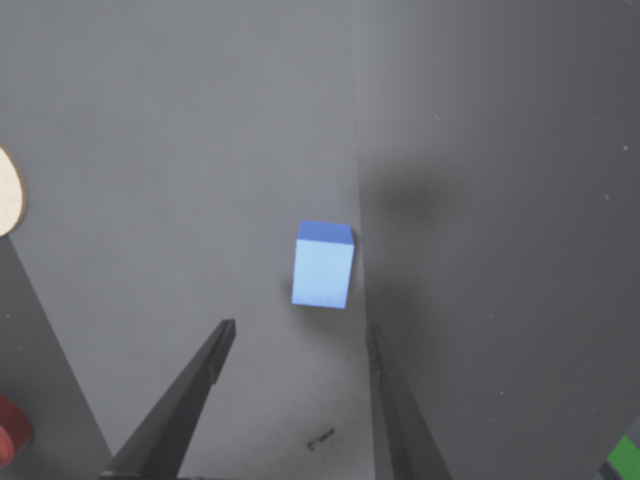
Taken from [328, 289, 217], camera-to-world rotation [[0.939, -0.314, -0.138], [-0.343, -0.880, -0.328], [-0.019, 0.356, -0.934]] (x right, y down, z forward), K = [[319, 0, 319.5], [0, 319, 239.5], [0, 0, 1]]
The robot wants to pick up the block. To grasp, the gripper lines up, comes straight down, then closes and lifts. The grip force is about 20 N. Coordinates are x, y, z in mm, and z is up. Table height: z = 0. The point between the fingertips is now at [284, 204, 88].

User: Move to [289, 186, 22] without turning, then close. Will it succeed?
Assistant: Yes.

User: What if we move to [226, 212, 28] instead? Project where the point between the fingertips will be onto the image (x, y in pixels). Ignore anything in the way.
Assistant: [222, 288]

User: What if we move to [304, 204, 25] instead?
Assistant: [335, 261]

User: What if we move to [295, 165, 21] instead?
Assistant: [340, 308]

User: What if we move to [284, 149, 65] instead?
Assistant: [336, 375]

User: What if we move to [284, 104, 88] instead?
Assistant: [361, 461]

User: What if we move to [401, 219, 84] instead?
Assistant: [540, 219]

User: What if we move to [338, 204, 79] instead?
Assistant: [404, 286]
